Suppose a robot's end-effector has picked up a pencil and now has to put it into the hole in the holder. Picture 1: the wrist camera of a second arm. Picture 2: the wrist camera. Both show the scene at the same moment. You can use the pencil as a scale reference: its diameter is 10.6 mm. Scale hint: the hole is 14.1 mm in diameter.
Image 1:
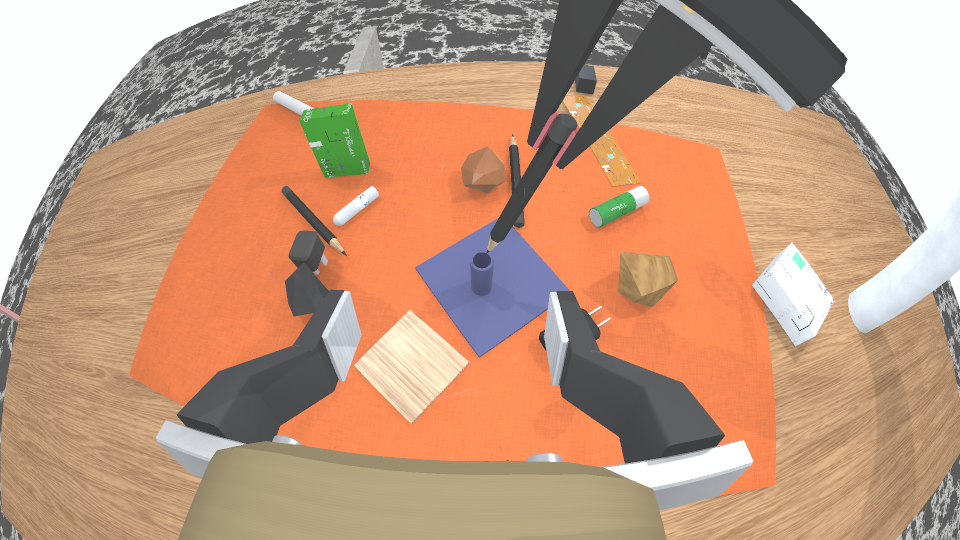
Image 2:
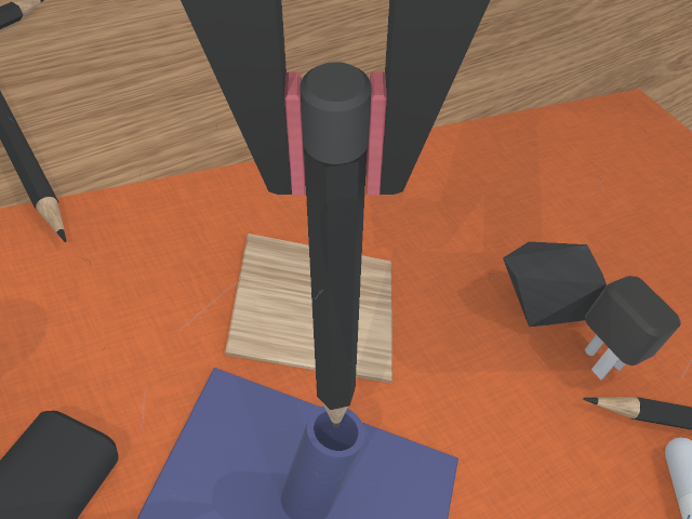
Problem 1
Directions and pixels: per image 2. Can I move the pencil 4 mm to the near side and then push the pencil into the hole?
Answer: No. That move goes the wrong way. Swing the pencil's upper end 9 deg right and 13 deg to the far side, pivoting on its lower end. Move the pencil 4 mm to the far side. Then push it straight in.
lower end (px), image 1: (486, 252)
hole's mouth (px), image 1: (481, 260)
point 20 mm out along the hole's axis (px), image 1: (482, 246)
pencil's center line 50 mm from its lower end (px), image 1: (509, 215)
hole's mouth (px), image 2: (336, 430)
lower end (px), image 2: (336, 426)
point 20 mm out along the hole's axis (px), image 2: (351, 394)
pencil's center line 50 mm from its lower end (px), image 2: (336, 345)
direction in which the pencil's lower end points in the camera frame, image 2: [-0.01, 0.57, 0.82]
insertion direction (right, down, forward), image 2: [-0.23, 0.68, 0.70]
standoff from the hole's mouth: 8 mm
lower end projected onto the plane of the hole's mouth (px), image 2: (330, 440)
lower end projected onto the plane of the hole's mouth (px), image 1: (486, 258)
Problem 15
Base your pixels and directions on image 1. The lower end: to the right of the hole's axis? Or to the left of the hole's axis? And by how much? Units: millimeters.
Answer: right, 4 mm
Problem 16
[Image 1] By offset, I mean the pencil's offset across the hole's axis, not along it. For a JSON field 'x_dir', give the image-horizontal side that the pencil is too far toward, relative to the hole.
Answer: right
